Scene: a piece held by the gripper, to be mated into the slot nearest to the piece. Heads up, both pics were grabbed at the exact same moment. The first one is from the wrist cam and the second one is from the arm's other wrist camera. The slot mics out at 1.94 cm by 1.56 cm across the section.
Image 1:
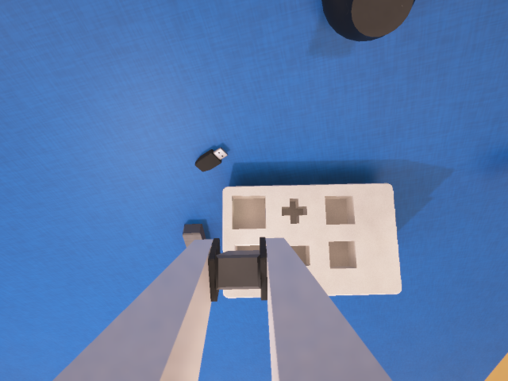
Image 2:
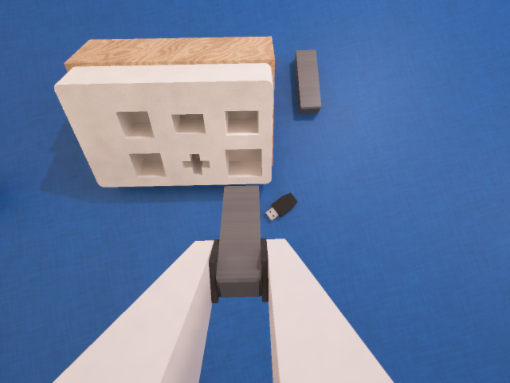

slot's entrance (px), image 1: (249, 256)
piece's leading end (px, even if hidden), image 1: (243, 262)
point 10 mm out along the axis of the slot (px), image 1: (249, 257)
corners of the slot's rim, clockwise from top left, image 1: (235, 245), (263, 245), (264, 268), (235, 268)
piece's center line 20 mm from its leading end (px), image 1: (242, 265)
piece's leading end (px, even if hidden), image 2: (242, 193)
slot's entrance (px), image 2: (242, 123)
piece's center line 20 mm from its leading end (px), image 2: (241, 226)
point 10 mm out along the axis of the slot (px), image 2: (241, 132)
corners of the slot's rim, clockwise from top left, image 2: (224, 111), (257, 111), (258, 133), (226, 134)
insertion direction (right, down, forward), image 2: [-0.02, -0.68, 0.74]
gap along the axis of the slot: 62 mm
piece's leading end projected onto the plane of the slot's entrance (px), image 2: (244, 123)
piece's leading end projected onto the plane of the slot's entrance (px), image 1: (247, 256)
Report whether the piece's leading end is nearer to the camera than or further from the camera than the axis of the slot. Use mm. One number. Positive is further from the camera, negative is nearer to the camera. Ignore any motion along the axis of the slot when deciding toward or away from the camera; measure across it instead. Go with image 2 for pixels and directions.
0
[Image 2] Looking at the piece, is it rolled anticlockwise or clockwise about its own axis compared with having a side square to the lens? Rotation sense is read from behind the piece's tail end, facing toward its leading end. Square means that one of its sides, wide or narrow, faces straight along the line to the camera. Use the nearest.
anticlockwise
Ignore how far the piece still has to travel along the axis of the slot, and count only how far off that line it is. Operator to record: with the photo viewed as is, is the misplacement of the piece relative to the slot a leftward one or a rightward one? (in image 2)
Rightward
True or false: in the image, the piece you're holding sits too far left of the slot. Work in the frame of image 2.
False
